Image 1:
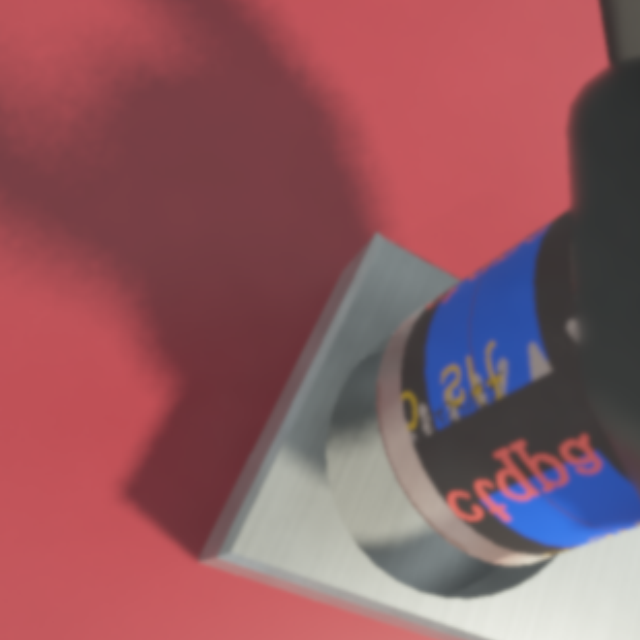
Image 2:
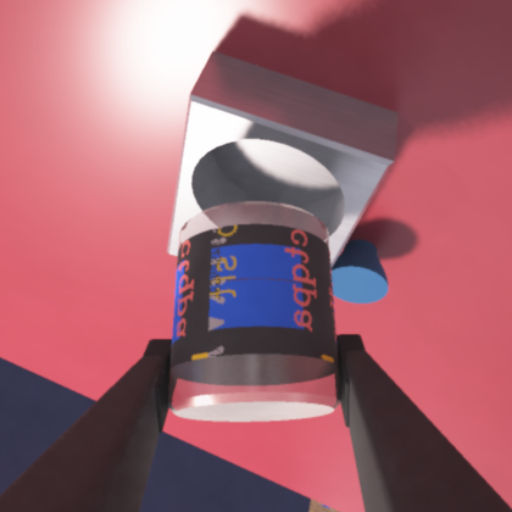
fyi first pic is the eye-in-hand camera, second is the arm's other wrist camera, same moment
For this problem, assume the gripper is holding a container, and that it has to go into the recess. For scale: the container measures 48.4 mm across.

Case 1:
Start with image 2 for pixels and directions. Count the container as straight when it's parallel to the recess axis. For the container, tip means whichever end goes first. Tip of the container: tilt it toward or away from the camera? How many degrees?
Away, 12°
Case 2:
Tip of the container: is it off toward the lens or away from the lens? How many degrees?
Toward the lens, 12°
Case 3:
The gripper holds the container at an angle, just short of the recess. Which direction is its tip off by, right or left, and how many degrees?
Left, 15 degrees
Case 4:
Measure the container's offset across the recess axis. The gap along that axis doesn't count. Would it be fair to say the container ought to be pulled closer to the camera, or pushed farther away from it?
pushed
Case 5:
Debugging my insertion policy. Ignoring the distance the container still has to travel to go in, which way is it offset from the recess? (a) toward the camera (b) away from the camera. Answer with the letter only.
a
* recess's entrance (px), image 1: (472, 451)
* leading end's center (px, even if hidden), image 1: (489, 429)
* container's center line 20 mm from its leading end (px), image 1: (569, 389)
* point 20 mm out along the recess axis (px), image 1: (517, 436)
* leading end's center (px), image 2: (254, 232)
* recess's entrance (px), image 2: (266, 200)
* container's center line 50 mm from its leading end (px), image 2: (255, 392)
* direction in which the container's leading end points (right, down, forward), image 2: [-0.03, -0.89, 0.46]
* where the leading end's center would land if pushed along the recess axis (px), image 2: (267, 189)
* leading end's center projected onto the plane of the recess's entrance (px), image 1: (446, 445)
